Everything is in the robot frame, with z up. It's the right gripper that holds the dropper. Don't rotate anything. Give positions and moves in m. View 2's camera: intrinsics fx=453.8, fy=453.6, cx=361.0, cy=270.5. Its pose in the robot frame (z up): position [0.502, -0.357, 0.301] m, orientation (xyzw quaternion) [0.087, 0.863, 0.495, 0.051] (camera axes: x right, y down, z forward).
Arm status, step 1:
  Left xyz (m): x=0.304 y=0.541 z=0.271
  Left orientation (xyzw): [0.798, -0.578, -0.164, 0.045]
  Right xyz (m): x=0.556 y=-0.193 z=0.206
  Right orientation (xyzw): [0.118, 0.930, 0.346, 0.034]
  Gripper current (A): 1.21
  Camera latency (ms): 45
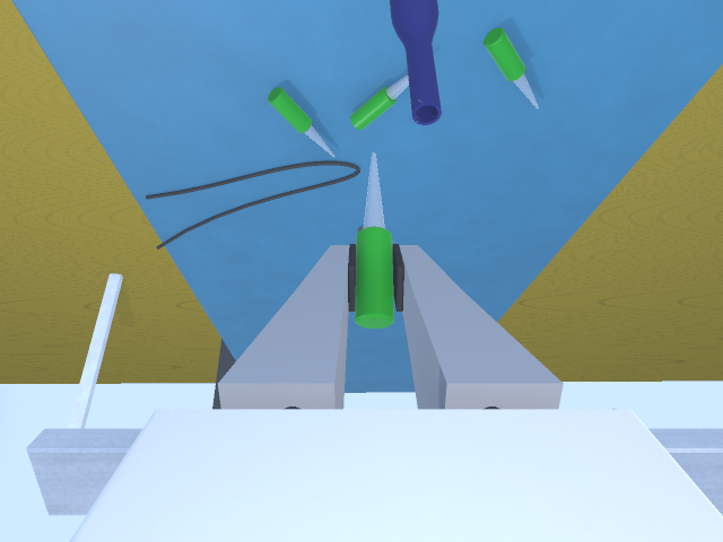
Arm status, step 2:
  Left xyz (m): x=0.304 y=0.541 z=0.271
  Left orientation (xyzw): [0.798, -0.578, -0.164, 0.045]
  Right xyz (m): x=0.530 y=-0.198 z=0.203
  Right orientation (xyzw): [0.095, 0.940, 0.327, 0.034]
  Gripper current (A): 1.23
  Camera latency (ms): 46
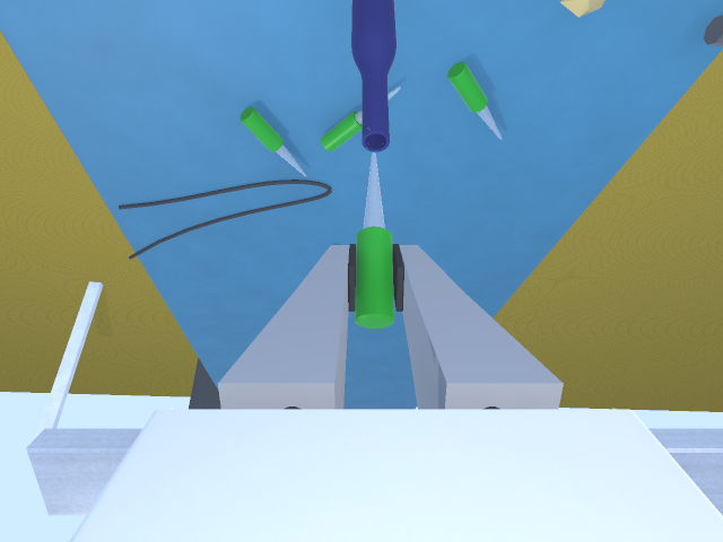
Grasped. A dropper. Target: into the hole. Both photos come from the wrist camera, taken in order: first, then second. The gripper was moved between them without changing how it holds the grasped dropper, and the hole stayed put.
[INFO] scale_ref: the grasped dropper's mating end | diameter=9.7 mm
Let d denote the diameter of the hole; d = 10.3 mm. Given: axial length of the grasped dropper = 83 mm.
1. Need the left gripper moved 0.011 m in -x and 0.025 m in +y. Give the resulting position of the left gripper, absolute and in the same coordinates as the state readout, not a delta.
x=0.293 y=0.566 z=0.271
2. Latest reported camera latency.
46 ms
